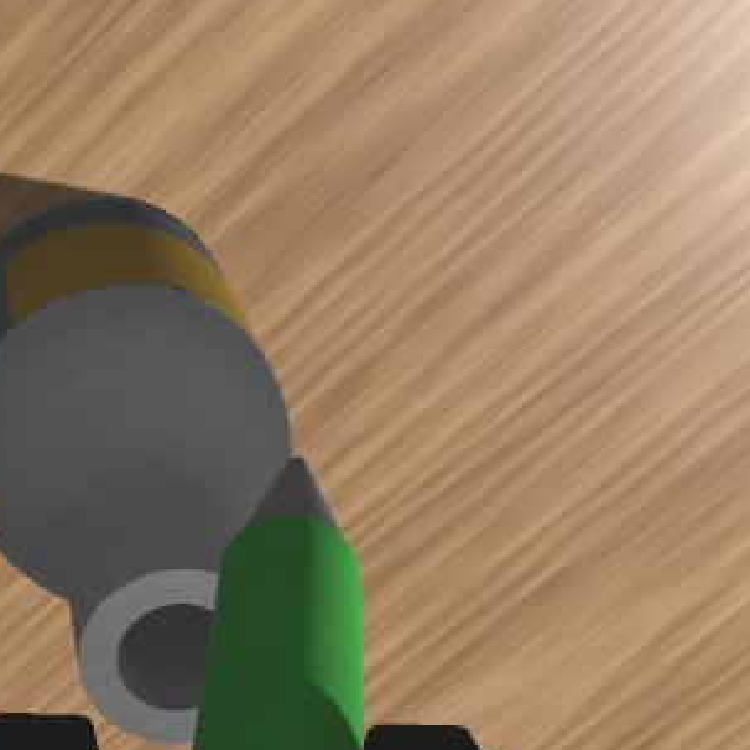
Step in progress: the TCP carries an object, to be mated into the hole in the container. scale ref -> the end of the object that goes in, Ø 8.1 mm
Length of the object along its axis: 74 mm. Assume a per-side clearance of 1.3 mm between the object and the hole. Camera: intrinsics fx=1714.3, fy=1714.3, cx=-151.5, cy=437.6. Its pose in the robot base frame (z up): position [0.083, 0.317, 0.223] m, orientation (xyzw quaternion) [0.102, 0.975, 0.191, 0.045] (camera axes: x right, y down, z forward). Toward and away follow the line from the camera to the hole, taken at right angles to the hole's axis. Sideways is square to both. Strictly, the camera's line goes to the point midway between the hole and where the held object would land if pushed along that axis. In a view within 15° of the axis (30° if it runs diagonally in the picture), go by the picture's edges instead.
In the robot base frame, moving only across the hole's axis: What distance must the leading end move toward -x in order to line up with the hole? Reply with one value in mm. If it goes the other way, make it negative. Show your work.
Move to the right ≈ -14.0 mm, along [-0.99, -0.16, 0.00]
Move away from the viewer ≈ 20.1 mm, along [-0.16, 0.99, 0.00]
x: -14.0 × -0.99 + 20.1 × -0.16 = 10.6 mm
Final answer: -10.6

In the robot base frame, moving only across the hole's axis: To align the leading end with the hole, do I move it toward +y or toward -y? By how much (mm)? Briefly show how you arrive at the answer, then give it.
Move to the right ≈ -14.0 mm, along [-0.99, -0.16, 0.00]
Move away from the viewer ≈ 20.1 mm, along [-0.16, 0.99, 0.00]
y: -14.0 × -0.16 + 20.1 × 0.99 = 22.1 mm
Final answer: +y, 22.1 mm

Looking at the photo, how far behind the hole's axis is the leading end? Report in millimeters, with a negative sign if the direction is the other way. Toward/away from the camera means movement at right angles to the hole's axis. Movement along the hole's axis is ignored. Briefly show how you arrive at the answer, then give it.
Leading end at (296, 466), hole at (178, 658)
Gap along the axis ≈ 12.4 mm
Pushed straight in, it lands at (267, 406)
Its miss has a component of 212.0 px toward the viewer
Scale that way ≈ 10.55 px/mm
Offset = 212.0 / 10.55 = 20.1 mm
Final answer: -20.1

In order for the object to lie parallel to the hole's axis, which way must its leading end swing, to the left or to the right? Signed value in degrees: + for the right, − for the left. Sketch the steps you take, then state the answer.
Leading end at (296, 466)
30 mm back along its center line: (284, 645)
If it were straight, that would be at (394, 667)
The difference has a component of 96.6 px to the left
At about 17.24 px/mm, that's 96.6 / 17.24 = 5.6 mm
Its tail end leans asin(5.6 / 30) = 11° that way, so its leading end points to the right
Final answer: -11

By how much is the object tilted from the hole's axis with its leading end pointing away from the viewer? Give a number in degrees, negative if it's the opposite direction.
6

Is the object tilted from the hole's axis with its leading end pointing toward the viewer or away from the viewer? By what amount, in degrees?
Away, 6 deg

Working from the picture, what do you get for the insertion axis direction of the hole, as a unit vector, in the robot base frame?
[0.00, 0.00, -1.00]

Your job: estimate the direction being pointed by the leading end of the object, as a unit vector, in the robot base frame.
[-0.20, 0.07, -0.98]

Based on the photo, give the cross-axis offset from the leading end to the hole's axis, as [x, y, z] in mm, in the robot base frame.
[10.5, 22.1, 0.0]
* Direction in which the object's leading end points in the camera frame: [0.26, -0.34, 0.90]
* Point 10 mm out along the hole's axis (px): (194, 719)
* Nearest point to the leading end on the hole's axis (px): (198, 735)
